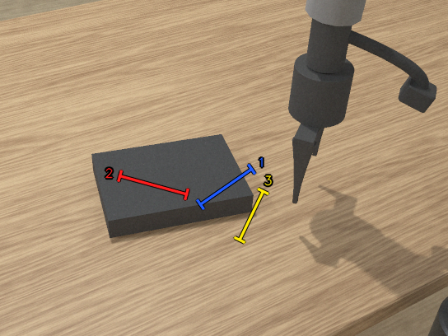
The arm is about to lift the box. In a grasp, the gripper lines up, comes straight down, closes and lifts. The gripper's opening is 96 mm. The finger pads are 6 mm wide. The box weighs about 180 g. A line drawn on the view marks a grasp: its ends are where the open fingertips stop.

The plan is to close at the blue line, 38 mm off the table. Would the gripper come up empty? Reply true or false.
true
